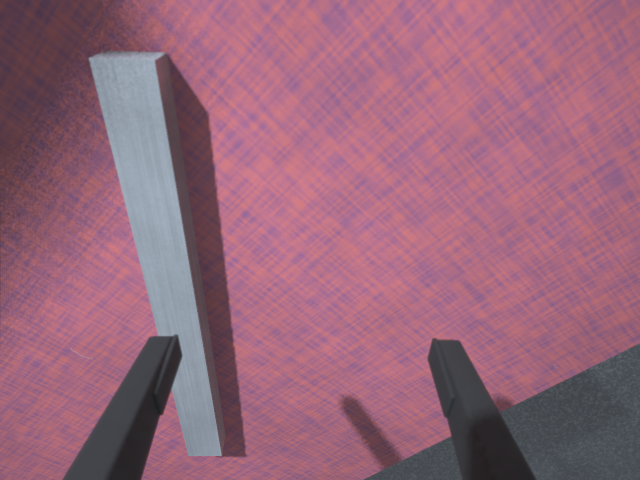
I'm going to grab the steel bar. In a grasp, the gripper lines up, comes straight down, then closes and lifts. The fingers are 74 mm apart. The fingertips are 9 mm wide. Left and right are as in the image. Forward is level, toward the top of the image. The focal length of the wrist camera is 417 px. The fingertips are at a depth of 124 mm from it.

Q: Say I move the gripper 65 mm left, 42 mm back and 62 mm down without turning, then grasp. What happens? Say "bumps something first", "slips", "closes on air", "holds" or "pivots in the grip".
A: holds

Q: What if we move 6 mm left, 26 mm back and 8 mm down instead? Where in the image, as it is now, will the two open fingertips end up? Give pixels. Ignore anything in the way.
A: (183, 380) and (396, 382)

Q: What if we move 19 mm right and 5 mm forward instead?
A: (241, 332) and (494, 335)

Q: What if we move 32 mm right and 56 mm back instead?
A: (295, 449) and (493, 450)
